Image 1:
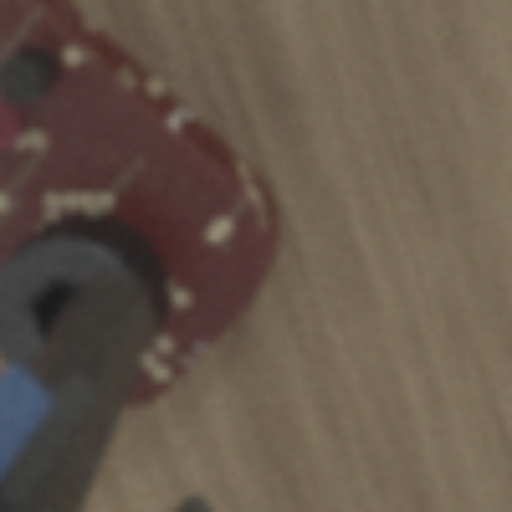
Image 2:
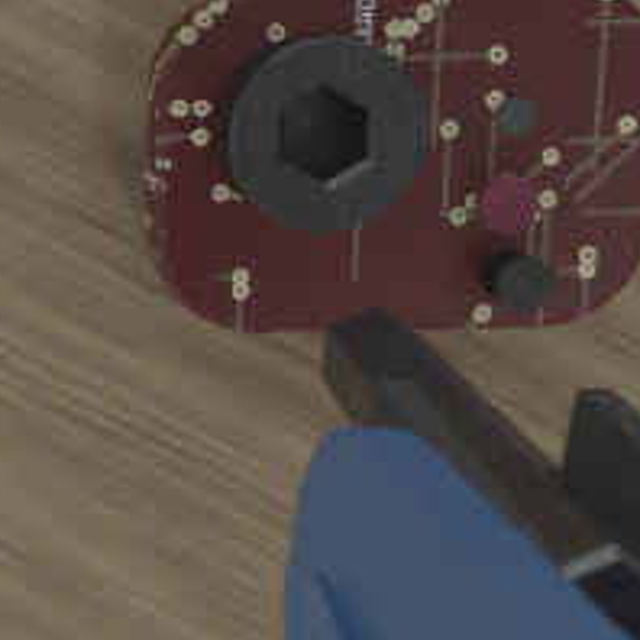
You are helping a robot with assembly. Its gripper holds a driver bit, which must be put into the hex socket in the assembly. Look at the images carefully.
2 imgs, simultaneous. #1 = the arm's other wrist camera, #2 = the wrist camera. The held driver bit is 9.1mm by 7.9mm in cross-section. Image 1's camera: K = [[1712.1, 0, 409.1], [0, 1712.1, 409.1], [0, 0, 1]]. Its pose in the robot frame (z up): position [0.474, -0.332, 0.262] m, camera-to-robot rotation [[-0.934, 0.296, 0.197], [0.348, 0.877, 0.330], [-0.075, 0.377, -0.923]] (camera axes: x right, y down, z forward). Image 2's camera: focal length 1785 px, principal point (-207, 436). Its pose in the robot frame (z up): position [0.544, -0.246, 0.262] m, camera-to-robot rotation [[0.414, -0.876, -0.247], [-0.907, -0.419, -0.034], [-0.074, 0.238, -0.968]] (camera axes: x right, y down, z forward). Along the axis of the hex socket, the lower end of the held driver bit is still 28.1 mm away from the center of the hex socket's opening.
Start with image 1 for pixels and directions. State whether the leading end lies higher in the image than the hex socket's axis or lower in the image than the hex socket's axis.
higher
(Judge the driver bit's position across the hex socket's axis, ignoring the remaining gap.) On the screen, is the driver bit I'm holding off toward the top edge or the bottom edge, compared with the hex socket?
top
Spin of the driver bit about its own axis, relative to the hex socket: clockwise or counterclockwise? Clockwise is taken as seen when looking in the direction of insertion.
clockwise
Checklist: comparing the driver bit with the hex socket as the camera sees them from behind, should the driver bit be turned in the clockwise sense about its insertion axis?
No
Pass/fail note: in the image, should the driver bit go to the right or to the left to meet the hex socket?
To the left
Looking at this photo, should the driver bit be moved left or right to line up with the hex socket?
It should be moved left.
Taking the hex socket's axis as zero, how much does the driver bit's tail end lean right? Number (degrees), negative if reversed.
3
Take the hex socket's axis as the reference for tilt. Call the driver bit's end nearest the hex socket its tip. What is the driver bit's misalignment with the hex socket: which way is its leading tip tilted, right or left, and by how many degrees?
Left, 3 degrees
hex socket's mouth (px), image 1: (67, 320)
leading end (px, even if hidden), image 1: (114, 311)
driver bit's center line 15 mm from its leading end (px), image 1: (84, 373)
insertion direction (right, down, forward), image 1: [0.08, -0.38, 0.92]
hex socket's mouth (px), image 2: (328, 136)
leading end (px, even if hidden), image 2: (368, 354)
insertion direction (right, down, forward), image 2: [0.07, -0.24, 0.97]
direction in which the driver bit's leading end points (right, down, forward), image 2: [0.15, -0.24, 0.96]
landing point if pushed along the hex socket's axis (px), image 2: (303, 302)
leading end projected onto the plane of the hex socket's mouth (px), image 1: (171, 231)
